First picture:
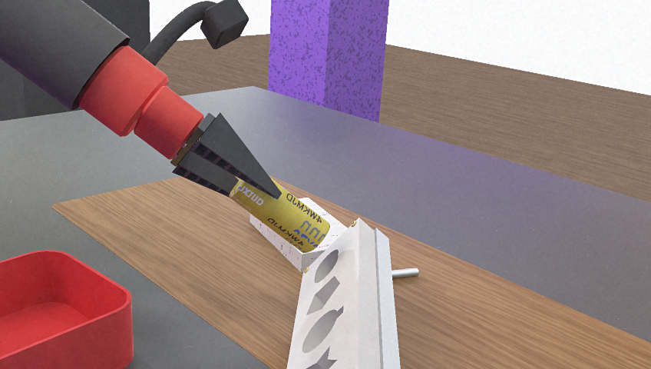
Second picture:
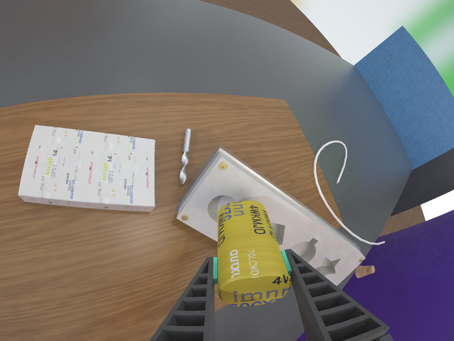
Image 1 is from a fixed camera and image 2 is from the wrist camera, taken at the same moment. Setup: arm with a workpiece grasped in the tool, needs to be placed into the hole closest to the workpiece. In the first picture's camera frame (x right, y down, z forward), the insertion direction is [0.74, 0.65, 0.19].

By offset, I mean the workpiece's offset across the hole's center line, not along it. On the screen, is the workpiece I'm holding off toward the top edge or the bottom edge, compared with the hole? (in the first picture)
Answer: top
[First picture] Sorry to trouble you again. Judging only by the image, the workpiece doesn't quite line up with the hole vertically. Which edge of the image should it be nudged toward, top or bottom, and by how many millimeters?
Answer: Bottom, 11.4 mm
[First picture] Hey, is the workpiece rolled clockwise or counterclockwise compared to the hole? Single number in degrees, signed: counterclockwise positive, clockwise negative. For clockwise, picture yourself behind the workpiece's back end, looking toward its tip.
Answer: +40
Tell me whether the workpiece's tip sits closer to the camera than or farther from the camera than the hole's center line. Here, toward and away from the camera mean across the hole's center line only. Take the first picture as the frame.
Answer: closer
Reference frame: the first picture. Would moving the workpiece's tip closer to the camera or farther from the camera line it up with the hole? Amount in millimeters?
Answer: farther, 6.7 mm
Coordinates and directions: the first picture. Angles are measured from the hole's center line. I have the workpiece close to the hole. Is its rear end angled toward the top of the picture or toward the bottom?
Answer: Bottom
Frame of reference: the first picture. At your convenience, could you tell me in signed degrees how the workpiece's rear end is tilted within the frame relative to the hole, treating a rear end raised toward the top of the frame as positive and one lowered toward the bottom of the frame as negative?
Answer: -3°
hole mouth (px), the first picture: [326, 266]
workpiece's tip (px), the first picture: [317, 239]
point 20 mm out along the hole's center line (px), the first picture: [307, 250]
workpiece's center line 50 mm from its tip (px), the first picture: [266, 200]
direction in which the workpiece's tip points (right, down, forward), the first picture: [0.77, 0.61, 0.19]
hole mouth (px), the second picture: [228, 212]
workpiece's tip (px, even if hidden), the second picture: [242, 215]
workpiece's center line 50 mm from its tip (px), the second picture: [250, 260]
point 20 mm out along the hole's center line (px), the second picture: [229, 224]
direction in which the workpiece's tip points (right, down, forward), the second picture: [-0.04, -0.37, 0.93]
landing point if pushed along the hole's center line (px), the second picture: [239, 202]
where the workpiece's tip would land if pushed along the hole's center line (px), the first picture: [337, 256]
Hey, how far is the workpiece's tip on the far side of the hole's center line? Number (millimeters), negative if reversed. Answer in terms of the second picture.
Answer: -7.6
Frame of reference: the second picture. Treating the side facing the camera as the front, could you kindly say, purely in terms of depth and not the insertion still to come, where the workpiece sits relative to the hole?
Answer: In front of it
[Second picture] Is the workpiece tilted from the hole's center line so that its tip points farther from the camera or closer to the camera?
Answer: closer
